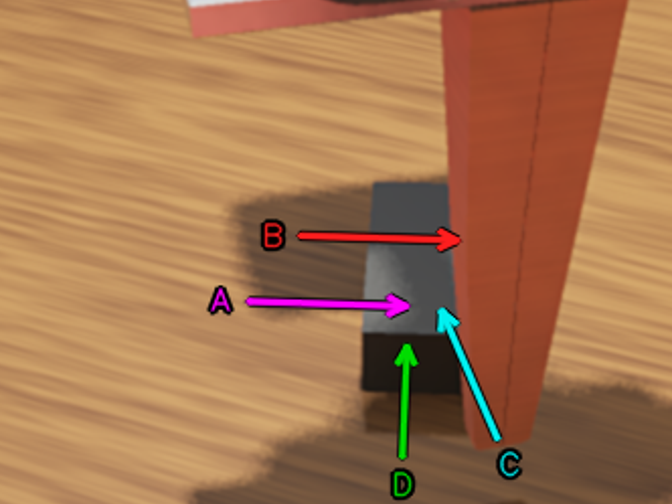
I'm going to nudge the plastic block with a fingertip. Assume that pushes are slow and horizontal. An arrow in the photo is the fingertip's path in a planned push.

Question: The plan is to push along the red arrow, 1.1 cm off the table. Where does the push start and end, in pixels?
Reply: From (300, 235) to (456, 240)

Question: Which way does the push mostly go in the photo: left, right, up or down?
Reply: right

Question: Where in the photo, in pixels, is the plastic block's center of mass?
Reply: (424, 283)

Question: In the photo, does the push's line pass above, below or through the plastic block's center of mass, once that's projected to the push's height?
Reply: Above it

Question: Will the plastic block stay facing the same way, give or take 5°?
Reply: No
